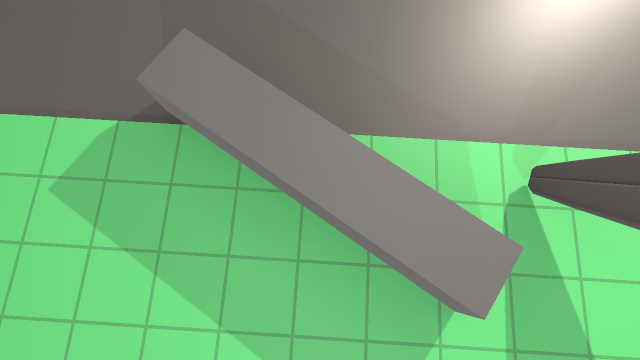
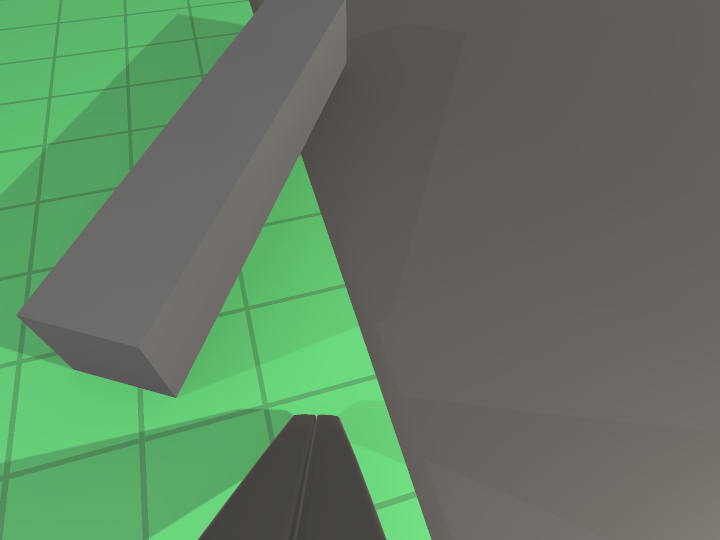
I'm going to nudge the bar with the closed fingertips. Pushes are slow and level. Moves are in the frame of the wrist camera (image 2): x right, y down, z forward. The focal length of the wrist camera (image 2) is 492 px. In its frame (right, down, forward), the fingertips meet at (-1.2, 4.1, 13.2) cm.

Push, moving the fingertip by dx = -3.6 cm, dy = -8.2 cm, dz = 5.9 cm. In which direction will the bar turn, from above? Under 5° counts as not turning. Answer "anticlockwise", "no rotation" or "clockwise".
clockwise
